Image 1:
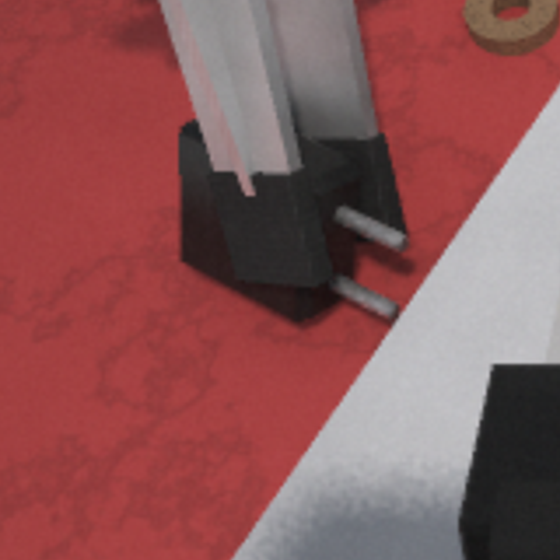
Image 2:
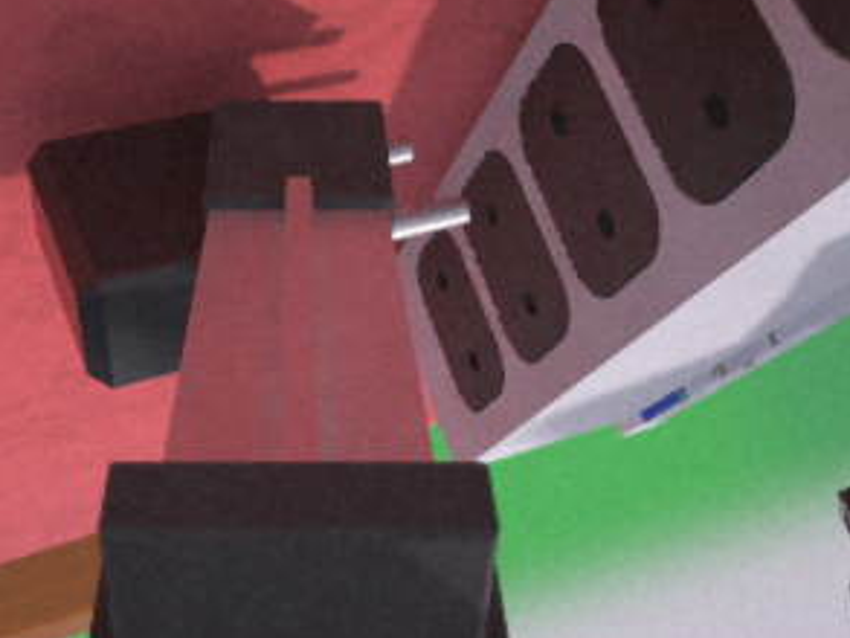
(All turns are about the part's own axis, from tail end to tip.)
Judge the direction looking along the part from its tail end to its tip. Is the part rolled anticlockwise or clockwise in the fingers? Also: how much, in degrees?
0°
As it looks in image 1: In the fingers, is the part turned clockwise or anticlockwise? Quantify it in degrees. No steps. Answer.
0°
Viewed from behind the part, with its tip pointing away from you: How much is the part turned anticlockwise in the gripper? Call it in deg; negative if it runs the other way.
0
